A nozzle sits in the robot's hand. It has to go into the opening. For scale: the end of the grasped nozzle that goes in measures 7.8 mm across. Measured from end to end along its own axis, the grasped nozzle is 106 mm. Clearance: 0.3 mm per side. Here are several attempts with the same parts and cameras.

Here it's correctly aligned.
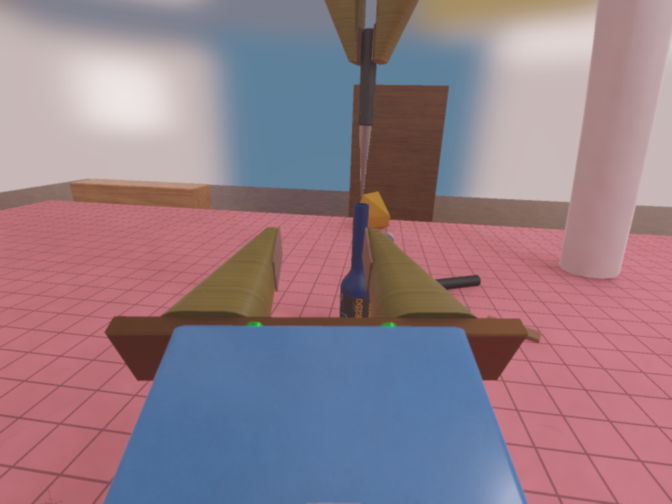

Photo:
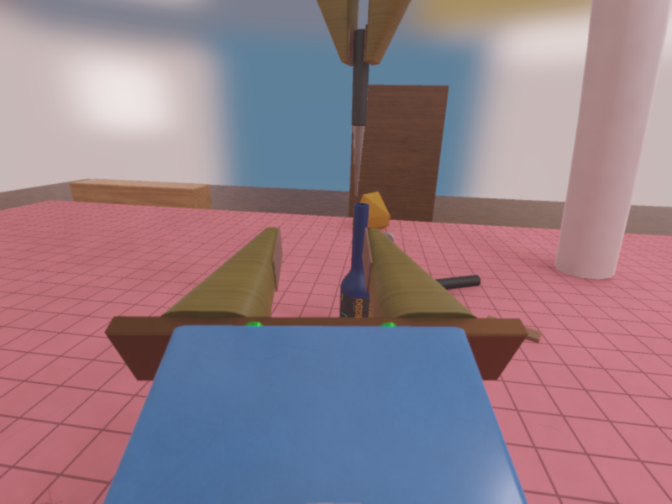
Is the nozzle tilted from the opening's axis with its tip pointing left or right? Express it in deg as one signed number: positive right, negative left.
0
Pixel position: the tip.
(356, 196)
